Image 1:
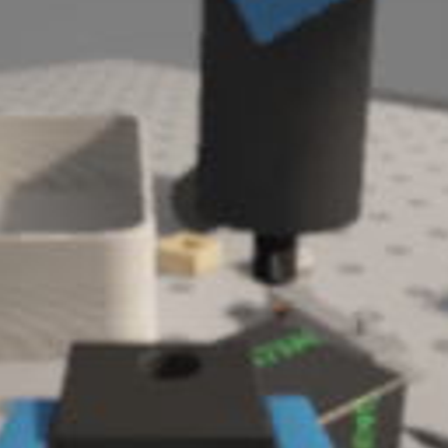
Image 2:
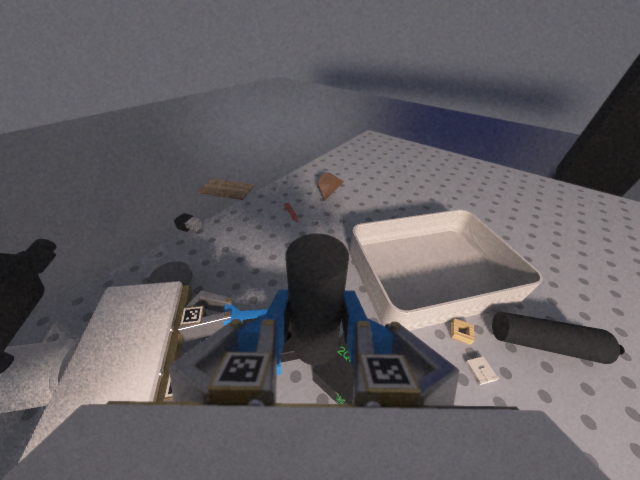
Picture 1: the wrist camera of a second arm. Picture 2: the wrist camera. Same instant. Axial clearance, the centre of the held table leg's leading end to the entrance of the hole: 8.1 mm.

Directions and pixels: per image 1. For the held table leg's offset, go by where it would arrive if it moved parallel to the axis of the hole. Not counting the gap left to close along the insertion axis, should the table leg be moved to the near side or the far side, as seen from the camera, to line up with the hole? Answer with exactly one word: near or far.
near

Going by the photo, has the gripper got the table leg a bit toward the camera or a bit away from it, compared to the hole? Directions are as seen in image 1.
A bit away from the camera, 23.6 mm.

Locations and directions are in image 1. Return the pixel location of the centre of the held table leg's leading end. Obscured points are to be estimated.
[273, 278]

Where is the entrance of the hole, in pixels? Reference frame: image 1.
[170, 364]

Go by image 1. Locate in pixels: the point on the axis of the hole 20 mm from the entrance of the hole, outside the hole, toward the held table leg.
[171, 264]

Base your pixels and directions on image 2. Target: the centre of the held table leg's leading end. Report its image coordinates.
[315, 350]

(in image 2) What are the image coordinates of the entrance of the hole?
[285, 334]

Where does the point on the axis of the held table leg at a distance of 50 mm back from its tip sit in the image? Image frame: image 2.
[316, 317]

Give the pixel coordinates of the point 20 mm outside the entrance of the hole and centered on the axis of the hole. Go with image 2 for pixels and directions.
[283, 322]

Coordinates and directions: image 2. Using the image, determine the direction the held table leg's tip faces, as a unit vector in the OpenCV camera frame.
[-0.02, 0.72, 0.69]

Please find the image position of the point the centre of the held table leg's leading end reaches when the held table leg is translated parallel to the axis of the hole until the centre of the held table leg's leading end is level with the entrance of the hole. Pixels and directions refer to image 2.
[315, 354]

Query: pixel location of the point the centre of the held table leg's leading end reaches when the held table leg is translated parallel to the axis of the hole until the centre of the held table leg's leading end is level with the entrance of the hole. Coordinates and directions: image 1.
[271, 314]
